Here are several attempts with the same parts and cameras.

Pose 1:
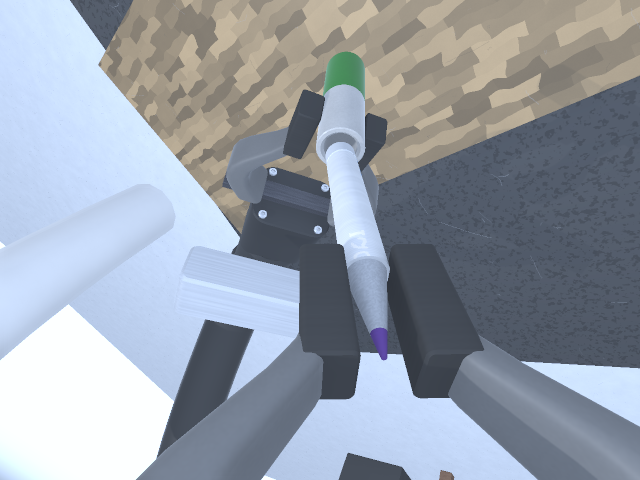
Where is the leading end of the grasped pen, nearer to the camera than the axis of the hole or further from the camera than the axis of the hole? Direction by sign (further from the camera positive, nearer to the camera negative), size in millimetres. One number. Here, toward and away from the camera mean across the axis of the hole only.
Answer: 0.0

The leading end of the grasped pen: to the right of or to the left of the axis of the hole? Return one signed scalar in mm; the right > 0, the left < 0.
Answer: 0.0

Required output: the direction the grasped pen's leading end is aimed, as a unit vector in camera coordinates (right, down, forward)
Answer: [-0.02, -0.59, 0.80]

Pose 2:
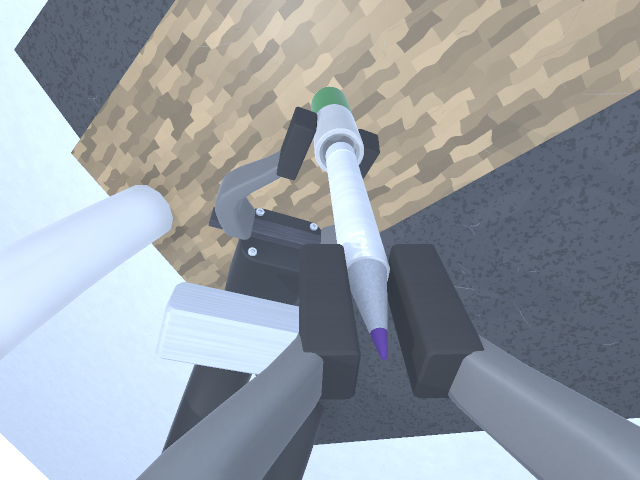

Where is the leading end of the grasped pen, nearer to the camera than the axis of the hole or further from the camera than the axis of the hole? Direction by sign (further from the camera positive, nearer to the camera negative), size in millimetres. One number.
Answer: 0.0

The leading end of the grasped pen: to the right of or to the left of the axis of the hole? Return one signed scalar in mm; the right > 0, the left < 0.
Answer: 0.0

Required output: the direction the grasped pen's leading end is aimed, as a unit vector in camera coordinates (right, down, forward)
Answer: [-0.02, -0.59, 0.80]

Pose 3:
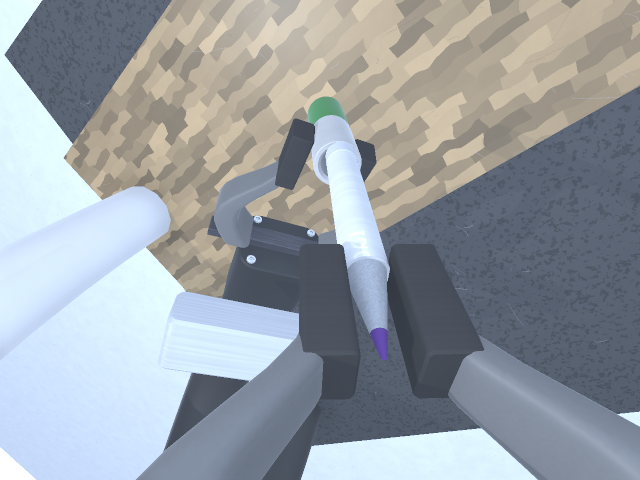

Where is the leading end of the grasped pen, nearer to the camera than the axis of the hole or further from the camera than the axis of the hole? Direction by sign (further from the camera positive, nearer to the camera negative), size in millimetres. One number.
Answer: -4.4

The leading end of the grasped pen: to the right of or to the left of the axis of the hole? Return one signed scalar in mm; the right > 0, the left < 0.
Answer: +1.8

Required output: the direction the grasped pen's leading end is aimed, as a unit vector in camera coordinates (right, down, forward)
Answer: [-0.02, -0.59, 0.80]

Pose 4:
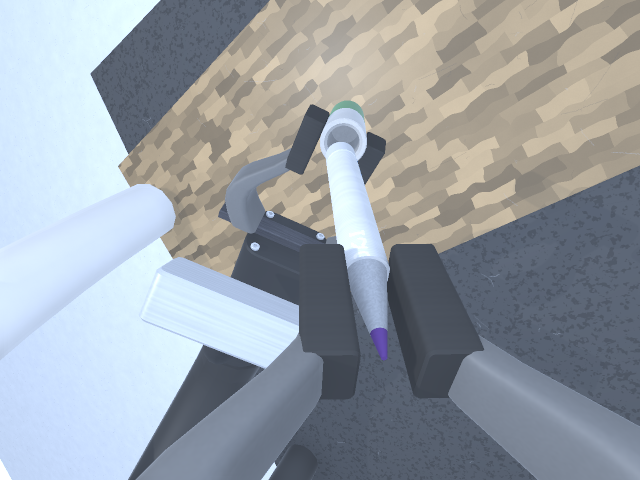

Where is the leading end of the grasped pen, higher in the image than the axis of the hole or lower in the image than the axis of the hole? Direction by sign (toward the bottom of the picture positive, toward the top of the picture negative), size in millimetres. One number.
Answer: +2.2

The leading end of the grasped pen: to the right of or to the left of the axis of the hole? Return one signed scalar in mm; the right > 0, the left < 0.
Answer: -0.8

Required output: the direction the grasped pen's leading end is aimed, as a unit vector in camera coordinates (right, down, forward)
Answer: [-0.02, -0.59, 0.80]

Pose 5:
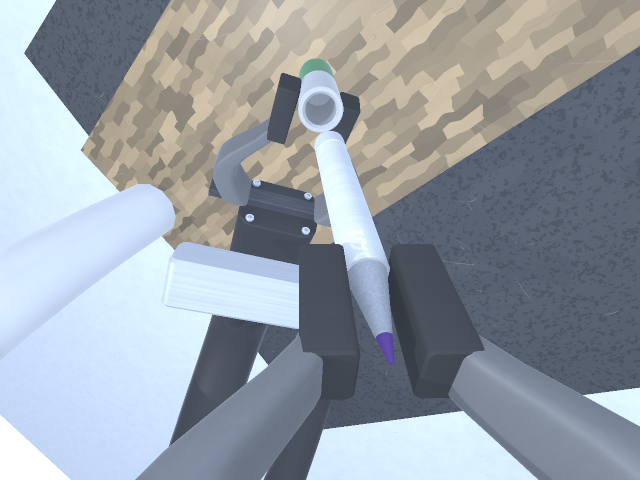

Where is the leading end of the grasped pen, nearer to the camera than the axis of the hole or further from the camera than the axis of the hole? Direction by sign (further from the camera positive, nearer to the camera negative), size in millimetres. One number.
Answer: +5.0

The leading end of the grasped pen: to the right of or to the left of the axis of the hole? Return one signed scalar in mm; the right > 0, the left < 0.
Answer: +1.1

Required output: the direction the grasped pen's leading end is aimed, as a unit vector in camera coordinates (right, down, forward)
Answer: [-0.09, -0.65, 0.76]

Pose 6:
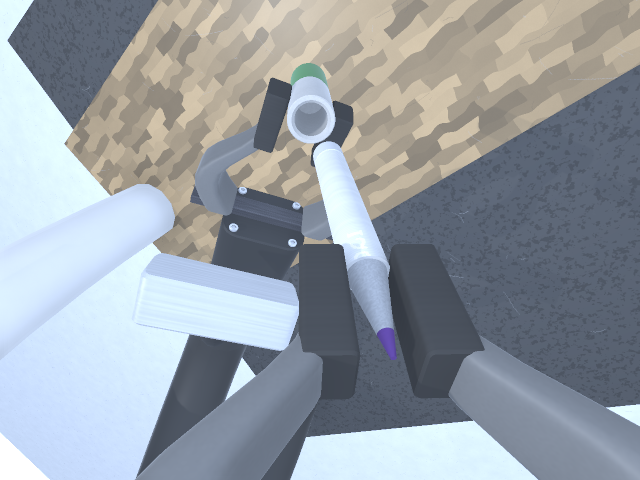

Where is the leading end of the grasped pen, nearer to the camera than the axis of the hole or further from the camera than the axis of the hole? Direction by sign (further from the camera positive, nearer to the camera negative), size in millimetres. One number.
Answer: +9.5

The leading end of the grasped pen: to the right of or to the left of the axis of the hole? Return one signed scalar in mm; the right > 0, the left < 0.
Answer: +4.7

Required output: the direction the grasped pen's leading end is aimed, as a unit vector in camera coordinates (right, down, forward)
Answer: [-0.09, -0.59, 0.80]

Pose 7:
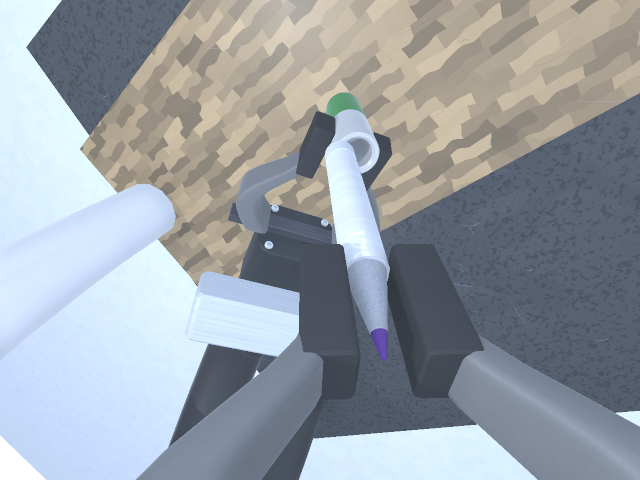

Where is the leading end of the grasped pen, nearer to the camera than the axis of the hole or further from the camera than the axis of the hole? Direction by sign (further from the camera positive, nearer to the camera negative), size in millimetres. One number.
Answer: -8.9

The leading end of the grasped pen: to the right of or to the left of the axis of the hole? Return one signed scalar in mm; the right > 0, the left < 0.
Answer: -6.6

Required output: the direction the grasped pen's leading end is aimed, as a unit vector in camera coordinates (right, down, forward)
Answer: [-0.02, -0.60, 0.80]
